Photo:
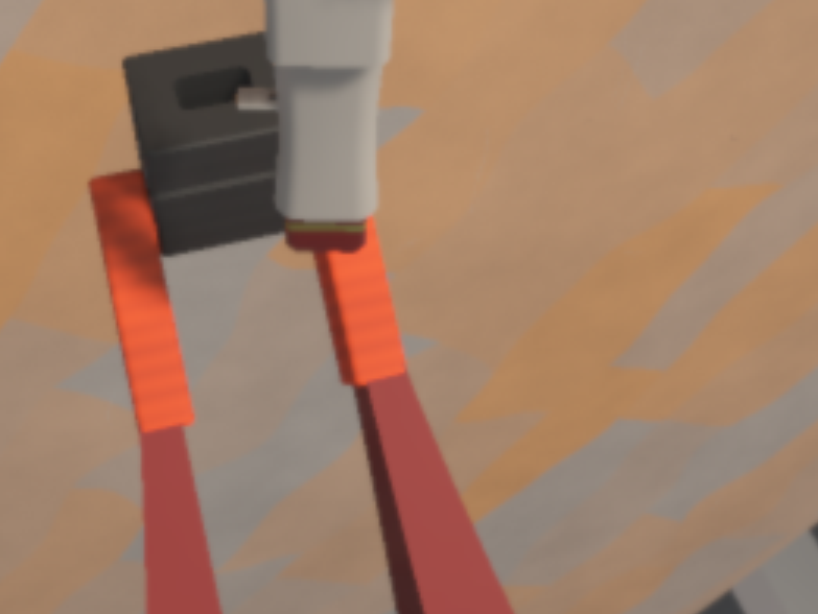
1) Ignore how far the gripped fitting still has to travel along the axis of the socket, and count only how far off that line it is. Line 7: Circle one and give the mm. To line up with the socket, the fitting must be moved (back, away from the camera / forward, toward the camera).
Back, away from the camera, 29.8 mm

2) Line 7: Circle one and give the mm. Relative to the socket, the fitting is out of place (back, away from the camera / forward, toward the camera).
Forward, toward the camera, 29.8 mm

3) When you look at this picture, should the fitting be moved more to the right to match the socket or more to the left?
left

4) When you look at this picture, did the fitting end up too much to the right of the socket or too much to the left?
right

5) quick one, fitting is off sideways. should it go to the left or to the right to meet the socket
to the left

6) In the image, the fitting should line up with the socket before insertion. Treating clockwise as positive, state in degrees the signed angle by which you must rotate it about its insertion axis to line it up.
-16°

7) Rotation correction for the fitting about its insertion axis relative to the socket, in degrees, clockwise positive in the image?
-16
